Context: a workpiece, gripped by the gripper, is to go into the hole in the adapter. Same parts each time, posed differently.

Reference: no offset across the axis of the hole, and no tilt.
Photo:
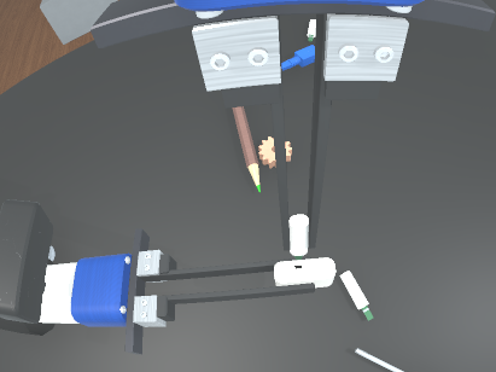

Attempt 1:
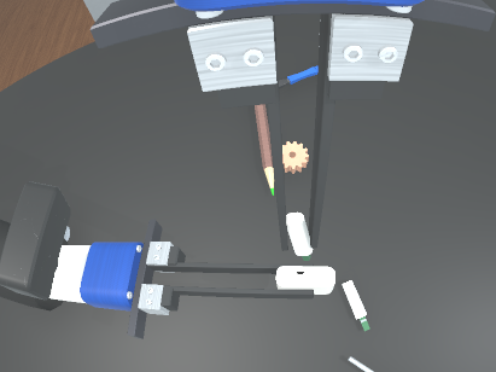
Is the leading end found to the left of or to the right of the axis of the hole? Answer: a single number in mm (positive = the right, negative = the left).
3.2

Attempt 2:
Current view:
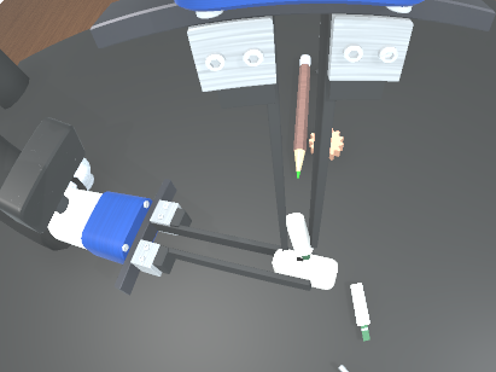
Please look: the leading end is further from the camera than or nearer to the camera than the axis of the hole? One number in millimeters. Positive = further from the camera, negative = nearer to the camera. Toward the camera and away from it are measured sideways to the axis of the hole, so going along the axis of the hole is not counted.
-0.9
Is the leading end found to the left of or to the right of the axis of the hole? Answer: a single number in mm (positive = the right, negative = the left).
3.8

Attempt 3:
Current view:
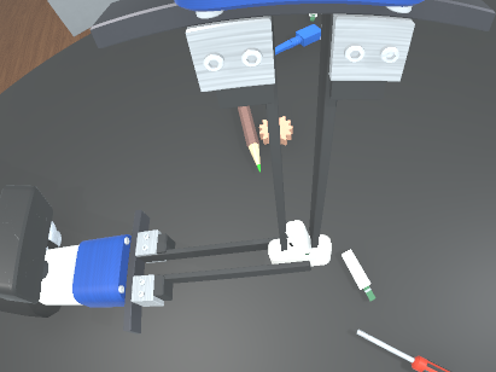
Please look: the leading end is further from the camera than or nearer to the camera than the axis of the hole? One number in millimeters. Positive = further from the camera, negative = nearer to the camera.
-8.6
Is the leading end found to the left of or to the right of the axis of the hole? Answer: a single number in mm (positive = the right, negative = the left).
7.3

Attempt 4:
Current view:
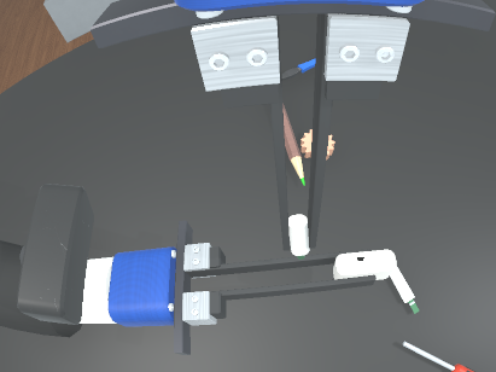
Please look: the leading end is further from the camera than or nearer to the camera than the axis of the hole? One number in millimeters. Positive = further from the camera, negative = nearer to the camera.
-12.0
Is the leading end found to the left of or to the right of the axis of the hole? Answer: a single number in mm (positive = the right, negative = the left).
-32.9
